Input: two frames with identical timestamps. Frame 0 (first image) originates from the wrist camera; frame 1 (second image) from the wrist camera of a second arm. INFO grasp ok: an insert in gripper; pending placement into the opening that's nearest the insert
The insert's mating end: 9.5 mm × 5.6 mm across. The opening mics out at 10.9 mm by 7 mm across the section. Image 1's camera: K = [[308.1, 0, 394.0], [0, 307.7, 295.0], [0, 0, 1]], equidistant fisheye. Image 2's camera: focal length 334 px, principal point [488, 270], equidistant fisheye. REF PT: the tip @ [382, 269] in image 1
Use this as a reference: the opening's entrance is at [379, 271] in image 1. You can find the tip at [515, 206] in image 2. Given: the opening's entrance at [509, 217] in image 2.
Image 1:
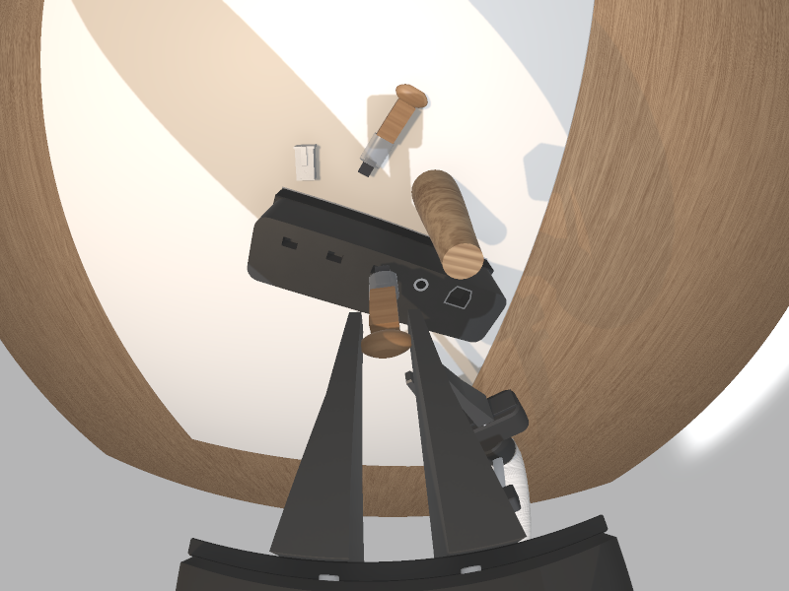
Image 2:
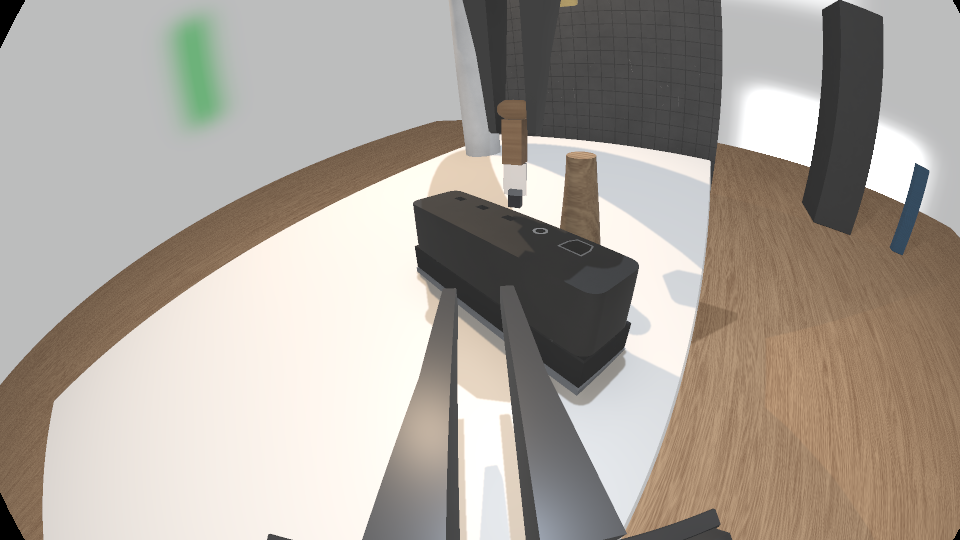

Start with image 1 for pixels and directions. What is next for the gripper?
Roll the insert 29° clockwise, as seen from its back end. Shift the insert 2.4 mm left and 5.7 mm away from the camera. Then push it straight in.

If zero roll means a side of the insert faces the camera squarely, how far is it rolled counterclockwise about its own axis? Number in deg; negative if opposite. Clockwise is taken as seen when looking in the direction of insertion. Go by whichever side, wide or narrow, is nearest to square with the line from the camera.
5
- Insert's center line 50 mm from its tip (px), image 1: [384, 314]
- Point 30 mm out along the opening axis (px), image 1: [379, 295]
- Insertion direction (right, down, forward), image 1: [-0.06, -0.55, 0.83]
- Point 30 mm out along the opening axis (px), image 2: [508, 179]
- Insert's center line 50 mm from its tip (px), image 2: [514, 140]
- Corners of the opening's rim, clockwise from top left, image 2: [500, 217], [507, 214], [517, 218], [510, 221]
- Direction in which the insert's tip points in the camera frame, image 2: [0.03, 0.86, 0.51]
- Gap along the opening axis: 7.7 mm
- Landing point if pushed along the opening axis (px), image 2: [515, 216]
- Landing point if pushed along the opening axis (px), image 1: [382, 263]
